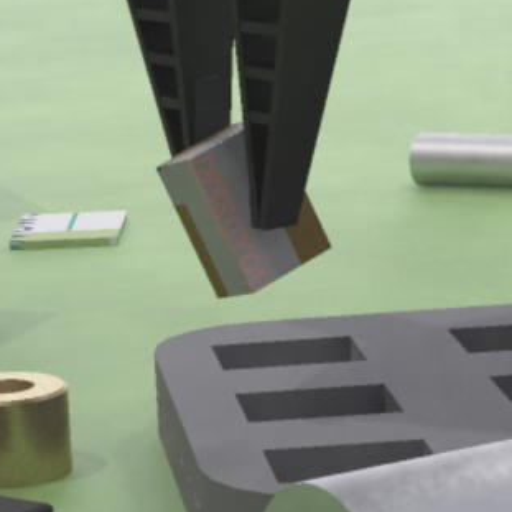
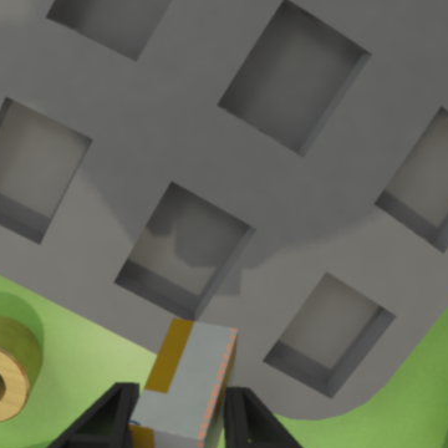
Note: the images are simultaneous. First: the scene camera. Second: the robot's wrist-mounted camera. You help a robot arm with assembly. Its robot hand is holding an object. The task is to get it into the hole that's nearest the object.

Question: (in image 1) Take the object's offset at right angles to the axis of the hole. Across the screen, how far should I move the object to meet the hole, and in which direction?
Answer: 5 mm to the right
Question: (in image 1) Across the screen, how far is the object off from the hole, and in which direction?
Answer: 5 mm to the left
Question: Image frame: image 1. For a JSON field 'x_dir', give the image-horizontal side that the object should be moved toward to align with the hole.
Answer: right
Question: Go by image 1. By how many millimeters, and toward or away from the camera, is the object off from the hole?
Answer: 9 mm toward the camera.
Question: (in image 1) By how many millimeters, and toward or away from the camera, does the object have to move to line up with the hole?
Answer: 9 mm away from the camera.
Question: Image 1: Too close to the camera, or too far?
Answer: Too close.
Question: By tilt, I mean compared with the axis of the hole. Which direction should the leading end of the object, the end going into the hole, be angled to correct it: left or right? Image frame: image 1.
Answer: left
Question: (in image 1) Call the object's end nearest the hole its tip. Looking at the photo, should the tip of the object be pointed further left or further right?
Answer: It should be pointed further left.
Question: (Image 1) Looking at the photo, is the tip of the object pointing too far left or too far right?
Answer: It's pointing too far right.
